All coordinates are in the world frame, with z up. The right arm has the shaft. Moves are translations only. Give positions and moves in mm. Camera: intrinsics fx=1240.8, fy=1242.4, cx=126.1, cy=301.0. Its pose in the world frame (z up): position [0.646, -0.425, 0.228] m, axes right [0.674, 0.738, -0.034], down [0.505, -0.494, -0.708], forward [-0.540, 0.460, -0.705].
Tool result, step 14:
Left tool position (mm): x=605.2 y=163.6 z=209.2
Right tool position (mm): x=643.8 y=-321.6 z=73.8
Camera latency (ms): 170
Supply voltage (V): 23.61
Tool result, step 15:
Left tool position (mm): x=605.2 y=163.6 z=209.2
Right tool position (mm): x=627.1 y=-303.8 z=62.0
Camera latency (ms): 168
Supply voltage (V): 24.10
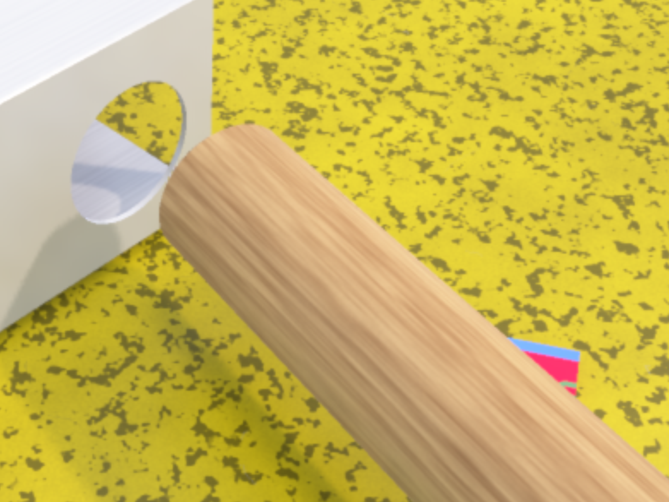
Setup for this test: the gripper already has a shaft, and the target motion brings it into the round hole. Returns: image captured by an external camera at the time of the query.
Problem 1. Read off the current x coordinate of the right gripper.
627.1 mm

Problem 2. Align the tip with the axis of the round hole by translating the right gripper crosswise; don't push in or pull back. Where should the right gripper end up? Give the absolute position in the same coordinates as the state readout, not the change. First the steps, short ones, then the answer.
Now at x=627.1 y=-303.8 z=62.0
Move by x=0.0 y=-2.4 z=-4.3
x: 627.1 + 0.0 = 627.1
y: -303.8 - 2.4 = -306.2
z: 62.0 - 4.3 = 57.7
Answer: x=627.1 y=-306.2 z=57.7

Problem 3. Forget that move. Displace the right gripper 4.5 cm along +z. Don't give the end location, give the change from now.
x=0.0 y=0.0 z=45.0

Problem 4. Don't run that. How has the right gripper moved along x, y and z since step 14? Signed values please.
x=-16.7 y=17.8 z=-11.8
